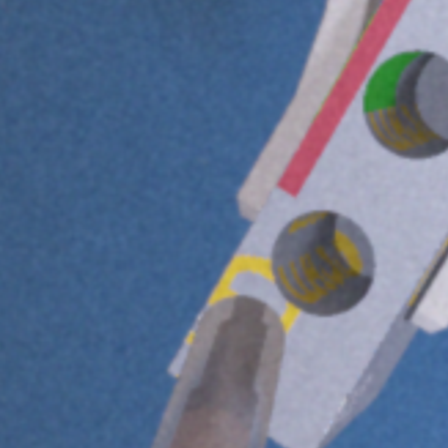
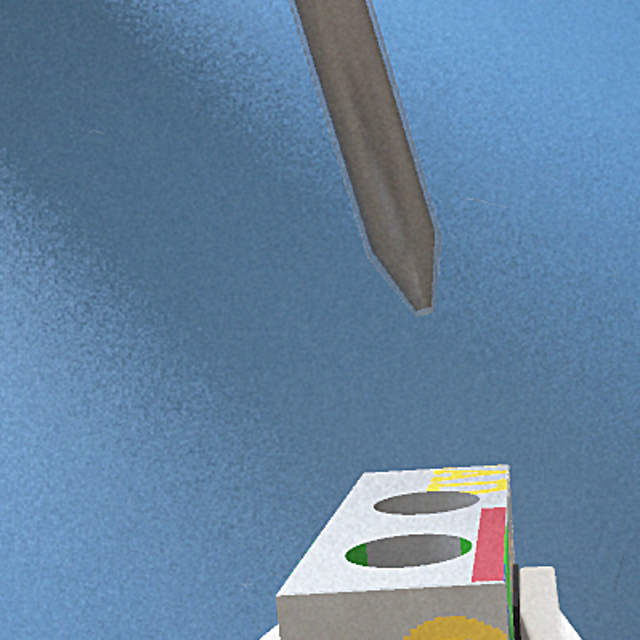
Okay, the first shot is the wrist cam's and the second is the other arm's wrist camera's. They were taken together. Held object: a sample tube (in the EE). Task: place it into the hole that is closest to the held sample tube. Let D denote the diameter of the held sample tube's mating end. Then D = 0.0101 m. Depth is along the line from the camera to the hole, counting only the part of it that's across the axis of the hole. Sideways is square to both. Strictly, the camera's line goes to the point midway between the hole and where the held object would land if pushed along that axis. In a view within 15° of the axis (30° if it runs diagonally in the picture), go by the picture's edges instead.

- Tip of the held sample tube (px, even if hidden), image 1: (247, 316)
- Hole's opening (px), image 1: (322, 263)
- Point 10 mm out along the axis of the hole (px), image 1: (304, 273)
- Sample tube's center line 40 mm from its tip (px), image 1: (215, 427)
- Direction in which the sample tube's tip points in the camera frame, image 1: [0.03, -0.24, 0.97]
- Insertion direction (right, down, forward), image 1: [0.22, -0.12, 0.97]
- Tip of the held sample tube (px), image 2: (425, 314)
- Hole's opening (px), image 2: (426, 502)
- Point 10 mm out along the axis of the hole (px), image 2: (420, 426)
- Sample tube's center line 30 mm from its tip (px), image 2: (356, 87)
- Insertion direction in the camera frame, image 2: [0.06, 0.99, 0.16]
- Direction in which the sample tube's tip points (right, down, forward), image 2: [0.28, 0.95, 0.14]
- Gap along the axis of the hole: 24 mm
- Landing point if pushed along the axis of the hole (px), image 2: (438, 494)
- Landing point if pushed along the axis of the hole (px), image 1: (297, 288)
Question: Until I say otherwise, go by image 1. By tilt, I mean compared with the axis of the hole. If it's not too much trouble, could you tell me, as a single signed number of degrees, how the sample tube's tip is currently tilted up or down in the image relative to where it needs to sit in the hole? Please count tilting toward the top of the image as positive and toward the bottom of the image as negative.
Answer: +11°
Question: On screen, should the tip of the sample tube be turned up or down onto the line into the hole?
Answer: down
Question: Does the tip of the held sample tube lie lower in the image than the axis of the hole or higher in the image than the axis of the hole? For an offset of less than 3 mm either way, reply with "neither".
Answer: neither
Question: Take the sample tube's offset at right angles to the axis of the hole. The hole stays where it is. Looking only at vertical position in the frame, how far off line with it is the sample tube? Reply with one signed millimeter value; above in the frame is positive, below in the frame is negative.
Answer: -1 mm
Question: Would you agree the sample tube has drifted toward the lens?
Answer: No
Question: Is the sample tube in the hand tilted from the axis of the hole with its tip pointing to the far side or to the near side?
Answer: Far side
